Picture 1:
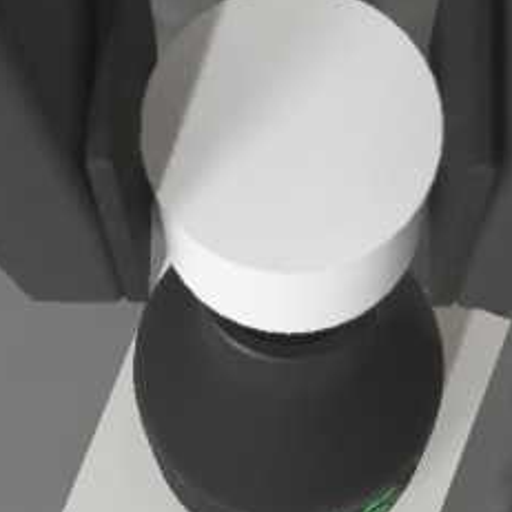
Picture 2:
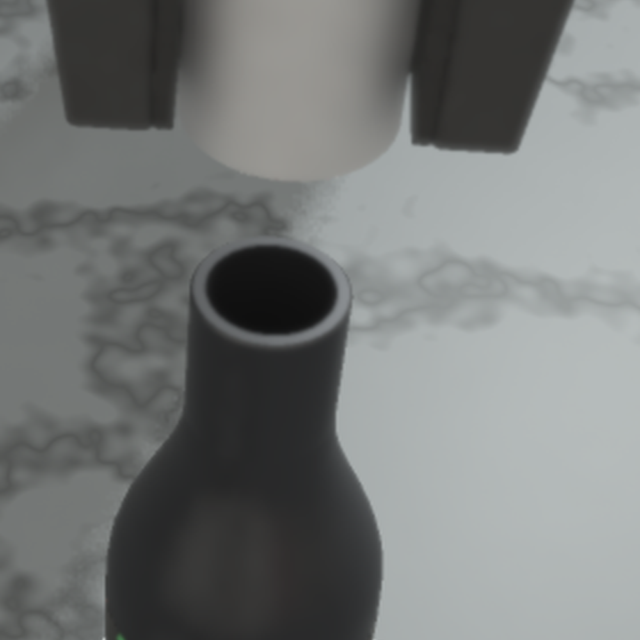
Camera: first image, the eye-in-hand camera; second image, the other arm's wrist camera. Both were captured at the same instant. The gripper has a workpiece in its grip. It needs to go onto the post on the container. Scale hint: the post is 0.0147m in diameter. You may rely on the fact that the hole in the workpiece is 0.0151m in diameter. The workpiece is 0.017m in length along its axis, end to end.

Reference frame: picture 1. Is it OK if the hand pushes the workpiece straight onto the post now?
Yes. It's lined up and straight, so guide it straight on.
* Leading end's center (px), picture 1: (290, 203)
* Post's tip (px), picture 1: (289, 269)
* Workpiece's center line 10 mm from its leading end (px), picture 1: (290, 161)
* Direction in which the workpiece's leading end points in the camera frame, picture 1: [0.08, 0.22, 0.97]
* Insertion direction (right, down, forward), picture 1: [0.08, 0.22, 0.97]
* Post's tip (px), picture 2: (271, 289)
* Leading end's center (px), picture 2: (289, 110)
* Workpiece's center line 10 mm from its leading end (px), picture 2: (300, 2)
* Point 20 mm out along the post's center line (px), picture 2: (289, 103)
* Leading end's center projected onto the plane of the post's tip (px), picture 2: (271, 289)
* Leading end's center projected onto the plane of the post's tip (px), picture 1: (289, 269)
